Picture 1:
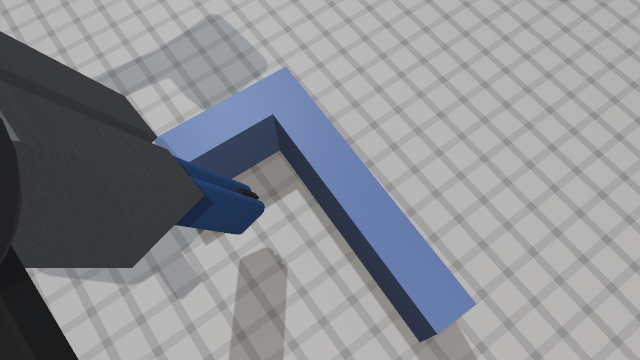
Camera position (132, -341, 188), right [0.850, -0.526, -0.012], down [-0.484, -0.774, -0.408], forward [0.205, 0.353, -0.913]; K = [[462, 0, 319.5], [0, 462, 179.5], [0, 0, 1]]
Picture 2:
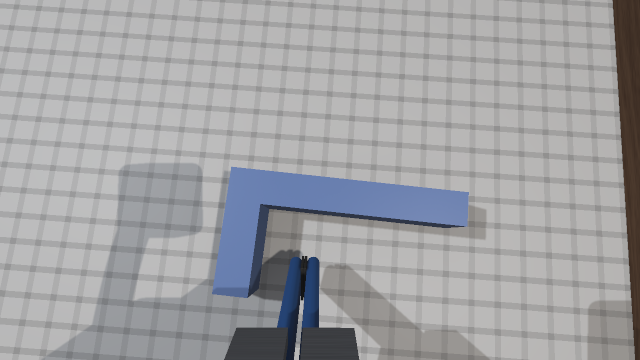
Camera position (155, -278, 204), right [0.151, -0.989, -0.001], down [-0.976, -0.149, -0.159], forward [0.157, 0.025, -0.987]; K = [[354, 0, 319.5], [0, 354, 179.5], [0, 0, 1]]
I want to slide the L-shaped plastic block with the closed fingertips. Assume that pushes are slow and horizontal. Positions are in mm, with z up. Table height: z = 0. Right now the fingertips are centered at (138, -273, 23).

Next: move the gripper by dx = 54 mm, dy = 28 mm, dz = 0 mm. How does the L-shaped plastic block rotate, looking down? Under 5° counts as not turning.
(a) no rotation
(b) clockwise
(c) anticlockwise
b
